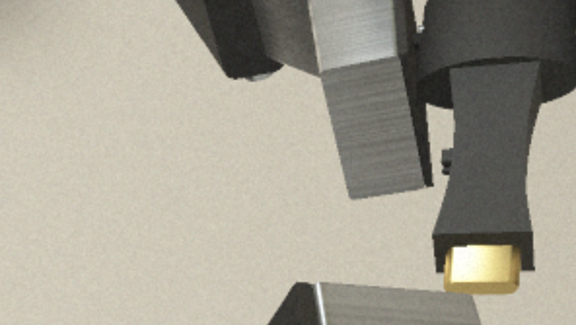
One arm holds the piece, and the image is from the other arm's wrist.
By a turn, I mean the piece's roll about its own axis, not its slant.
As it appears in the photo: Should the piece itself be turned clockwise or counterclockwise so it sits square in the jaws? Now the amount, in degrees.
counterclockwise, 3.3°
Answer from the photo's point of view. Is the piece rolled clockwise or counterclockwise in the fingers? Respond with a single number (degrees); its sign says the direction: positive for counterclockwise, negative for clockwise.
-3.3
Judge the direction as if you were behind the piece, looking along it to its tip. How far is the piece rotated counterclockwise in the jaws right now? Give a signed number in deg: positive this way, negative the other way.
3.3
